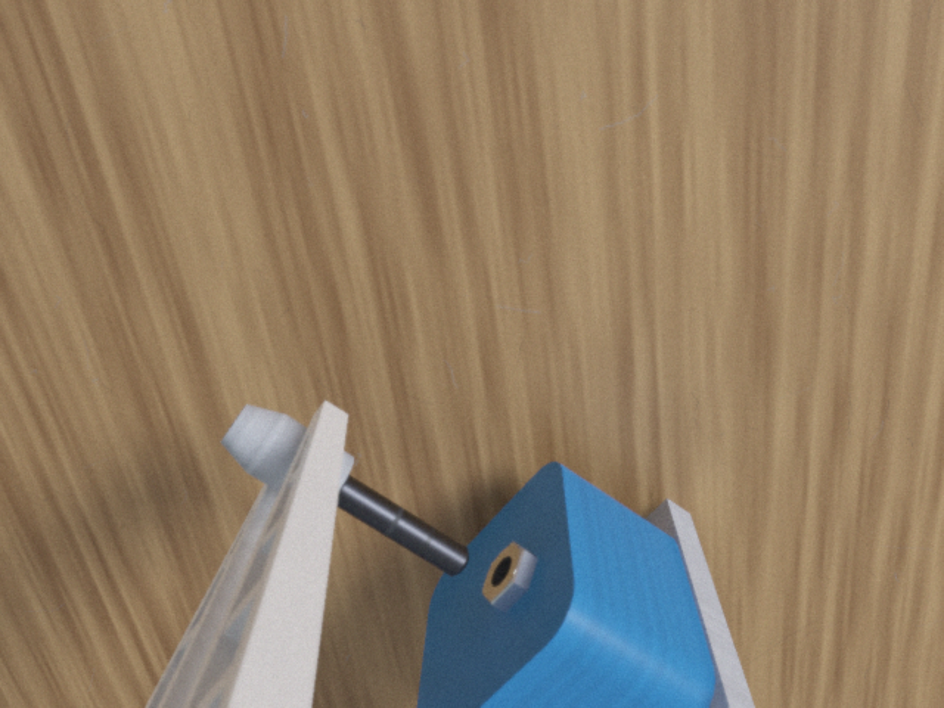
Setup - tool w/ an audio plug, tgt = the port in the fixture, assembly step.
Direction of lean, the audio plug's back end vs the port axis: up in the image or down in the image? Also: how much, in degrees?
Up, 0.5°
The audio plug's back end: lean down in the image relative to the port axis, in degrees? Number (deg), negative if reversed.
-0.5
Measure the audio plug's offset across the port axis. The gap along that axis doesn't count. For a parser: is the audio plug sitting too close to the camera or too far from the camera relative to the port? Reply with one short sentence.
It is too close to the camera.
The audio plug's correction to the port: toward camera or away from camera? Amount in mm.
Away from camera, 2.1 mm.
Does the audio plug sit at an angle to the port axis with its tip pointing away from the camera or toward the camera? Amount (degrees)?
Toward, 0.6°
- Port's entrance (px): (501, 571)
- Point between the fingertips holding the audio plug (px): (307, 444)
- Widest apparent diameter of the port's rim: 35 px
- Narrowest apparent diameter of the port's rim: 13 px
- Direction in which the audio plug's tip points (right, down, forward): [0.80, 0.55, 0.22]
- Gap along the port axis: 8.9 mm
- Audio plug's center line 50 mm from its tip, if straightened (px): (242, 431)
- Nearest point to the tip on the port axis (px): (466, 550)
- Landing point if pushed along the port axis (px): (498, 585)
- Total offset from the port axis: 3.4 mm
